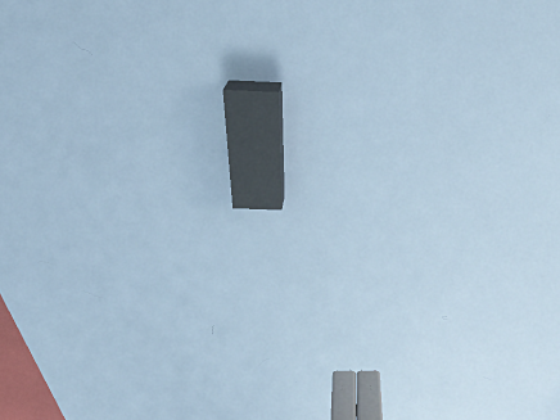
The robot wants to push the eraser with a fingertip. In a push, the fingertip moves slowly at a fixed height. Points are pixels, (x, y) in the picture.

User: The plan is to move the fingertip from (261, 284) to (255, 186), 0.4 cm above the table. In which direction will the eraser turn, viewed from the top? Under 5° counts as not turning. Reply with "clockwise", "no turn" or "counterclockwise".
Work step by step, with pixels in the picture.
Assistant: In the picture, it goes mostly up.
The center of mass is at (256, 147).
The push's line passes through the center of mass.
Pushing up, through the center of mass, slides it with almost no turn.
Answer: no turn
